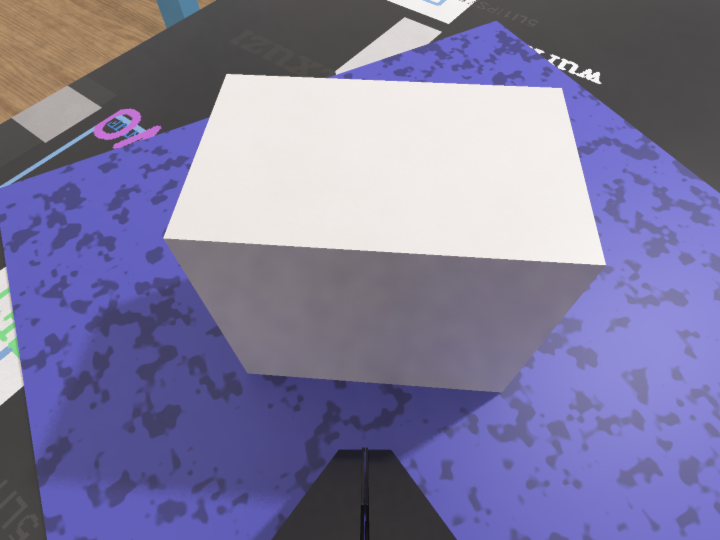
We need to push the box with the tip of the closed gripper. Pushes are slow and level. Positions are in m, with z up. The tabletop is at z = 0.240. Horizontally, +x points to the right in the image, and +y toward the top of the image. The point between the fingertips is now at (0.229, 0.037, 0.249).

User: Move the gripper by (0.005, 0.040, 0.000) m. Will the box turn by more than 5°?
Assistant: No

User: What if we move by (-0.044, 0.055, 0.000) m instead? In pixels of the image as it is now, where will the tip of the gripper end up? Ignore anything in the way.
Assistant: (236, 290)

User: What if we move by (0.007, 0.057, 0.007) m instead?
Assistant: (384, 273)
